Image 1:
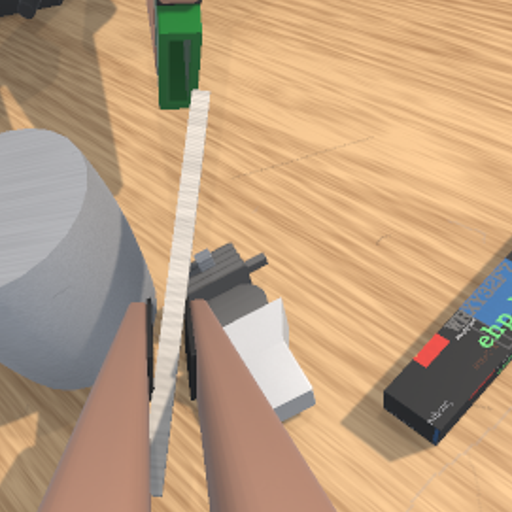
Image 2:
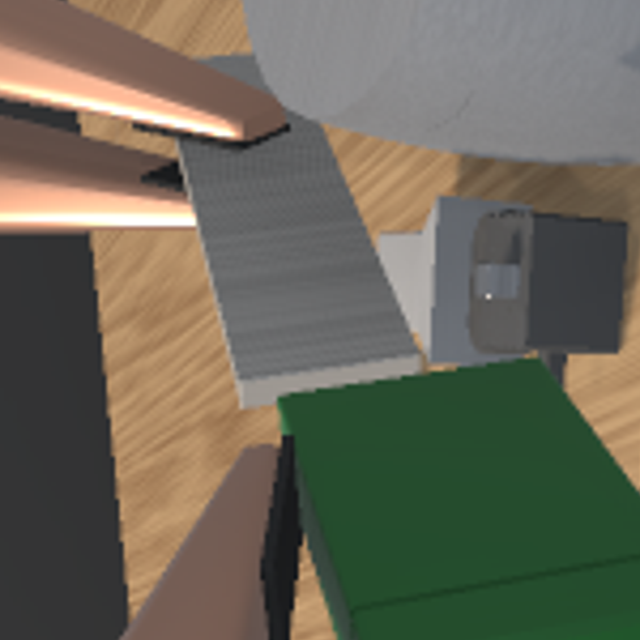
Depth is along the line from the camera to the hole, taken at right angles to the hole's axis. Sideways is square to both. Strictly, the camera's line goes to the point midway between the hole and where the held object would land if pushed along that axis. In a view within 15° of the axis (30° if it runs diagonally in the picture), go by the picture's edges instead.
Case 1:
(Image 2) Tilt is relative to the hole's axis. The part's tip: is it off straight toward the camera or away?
Away, by 9°.
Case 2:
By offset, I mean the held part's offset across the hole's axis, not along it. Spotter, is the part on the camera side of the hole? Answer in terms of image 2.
No
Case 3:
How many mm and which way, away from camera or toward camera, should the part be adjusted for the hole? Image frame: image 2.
2 mm toward the camera.
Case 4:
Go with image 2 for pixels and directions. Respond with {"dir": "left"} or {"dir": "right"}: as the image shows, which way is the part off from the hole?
{"dir": "left"}
